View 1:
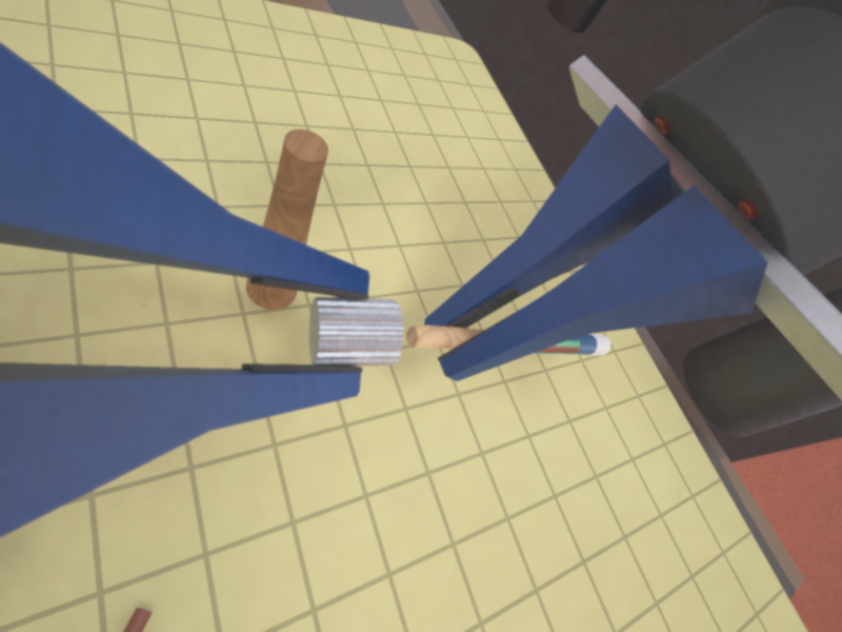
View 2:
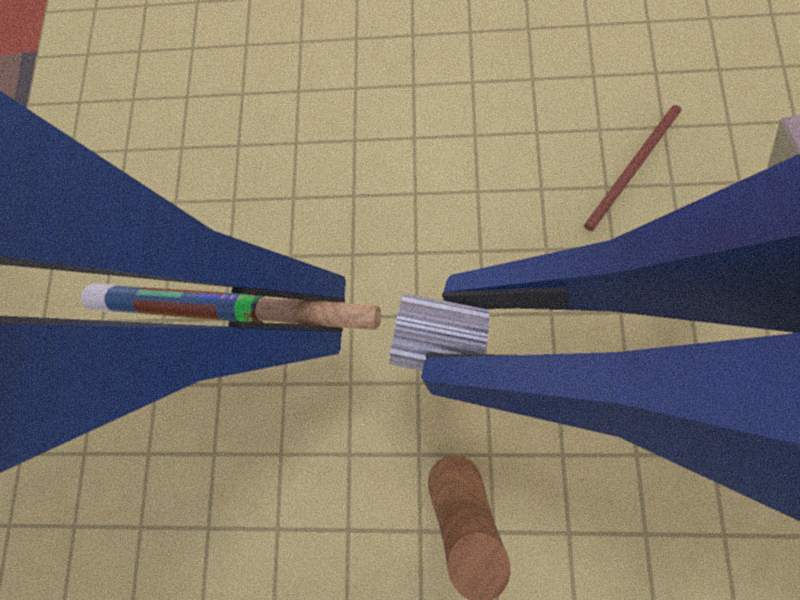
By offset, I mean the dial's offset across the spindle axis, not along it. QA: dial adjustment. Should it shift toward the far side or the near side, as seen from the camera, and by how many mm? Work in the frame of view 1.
Near side, 3.3 mm
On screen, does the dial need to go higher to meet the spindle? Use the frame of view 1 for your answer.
No
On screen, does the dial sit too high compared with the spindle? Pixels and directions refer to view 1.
Yes
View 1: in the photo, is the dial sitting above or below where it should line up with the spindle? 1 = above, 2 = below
1
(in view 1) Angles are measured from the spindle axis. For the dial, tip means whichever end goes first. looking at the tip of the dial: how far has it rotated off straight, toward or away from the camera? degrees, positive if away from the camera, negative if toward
-15°
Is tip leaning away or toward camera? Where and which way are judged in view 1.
toward
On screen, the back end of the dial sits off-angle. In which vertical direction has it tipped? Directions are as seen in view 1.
Down
